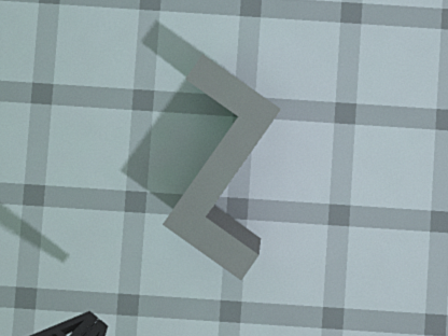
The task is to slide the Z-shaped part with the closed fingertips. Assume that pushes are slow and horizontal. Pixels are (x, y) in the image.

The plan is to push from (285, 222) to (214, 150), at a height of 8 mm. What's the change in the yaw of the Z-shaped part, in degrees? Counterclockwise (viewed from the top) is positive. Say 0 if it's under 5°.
0
